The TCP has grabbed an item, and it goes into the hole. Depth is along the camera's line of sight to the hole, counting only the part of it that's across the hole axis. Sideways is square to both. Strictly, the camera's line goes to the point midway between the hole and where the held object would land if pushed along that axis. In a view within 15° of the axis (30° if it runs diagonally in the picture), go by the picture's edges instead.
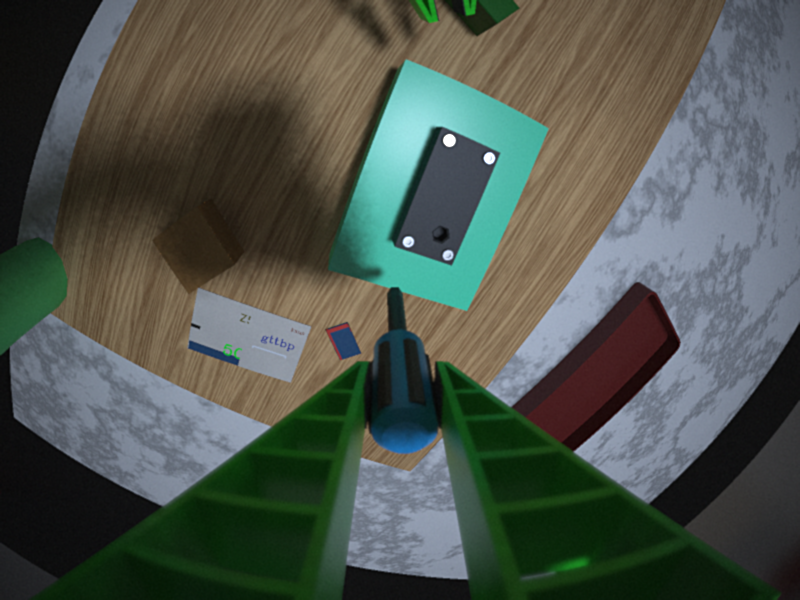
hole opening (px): (440, 234)
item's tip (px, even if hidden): (394, 292)
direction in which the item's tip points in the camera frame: [-0.04, -0.42, 0.90]
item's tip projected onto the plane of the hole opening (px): (390, 279)
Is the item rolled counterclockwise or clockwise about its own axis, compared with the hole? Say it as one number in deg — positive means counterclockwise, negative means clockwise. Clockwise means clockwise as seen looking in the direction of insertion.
+21
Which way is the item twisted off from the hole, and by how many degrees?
Counterclockwise, 21°
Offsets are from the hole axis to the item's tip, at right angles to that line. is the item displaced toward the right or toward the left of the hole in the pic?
toward the left
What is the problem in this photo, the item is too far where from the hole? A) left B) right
A
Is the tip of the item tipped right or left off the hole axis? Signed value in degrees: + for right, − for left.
+5
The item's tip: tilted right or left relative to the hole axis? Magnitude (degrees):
right, 5°
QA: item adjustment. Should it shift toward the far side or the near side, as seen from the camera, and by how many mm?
Near side, 8.8 mm
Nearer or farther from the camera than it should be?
farther
